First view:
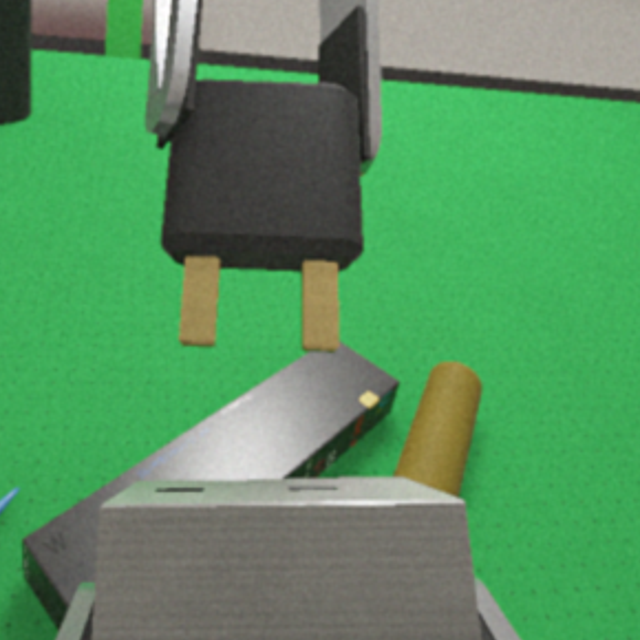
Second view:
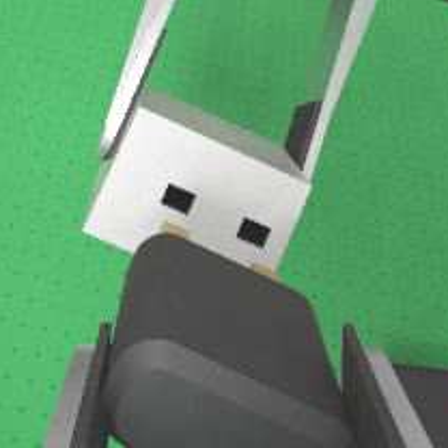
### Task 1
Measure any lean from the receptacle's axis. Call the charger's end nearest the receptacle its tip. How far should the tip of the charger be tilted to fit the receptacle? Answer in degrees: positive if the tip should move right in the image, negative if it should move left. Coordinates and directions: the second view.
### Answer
-5°
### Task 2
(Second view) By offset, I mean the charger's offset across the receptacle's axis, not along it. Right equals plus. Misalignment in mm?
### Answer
-2 mm
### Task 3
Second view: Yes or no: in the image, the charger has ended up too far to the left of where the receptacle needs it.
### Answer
Yes
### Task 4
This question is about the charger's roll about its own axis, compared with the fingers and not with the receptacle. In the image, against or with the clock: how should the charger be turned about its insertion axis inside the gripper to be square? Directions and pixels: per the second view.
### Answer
against the clock
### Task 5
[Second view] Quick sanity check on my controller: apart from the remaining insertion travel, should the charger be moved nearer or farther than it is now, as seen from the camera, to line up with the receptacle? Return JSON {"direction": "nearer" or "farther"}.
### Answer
{"direction": "farther"}
